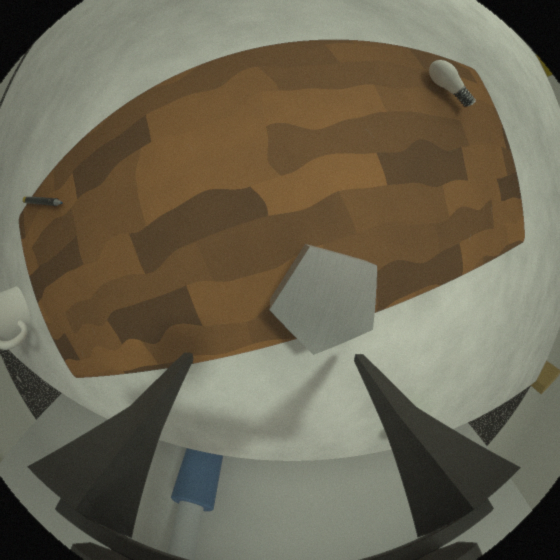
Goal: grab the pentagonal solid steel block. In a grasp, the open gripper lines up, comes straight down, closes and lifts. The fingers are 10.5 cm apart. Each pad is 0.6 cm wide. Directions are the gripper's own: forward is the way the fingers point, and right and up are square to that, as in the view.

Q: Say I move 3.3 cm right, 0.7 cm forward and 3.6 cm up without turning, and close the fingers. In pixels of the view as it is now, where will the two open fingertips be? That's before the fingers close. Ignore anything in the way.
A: [240, 302] and [401, 301]

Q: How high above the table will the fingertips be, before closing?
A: 1.3 cm

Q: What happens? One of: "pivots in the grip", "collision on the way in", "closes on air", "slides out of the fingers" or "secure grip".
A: secure grip
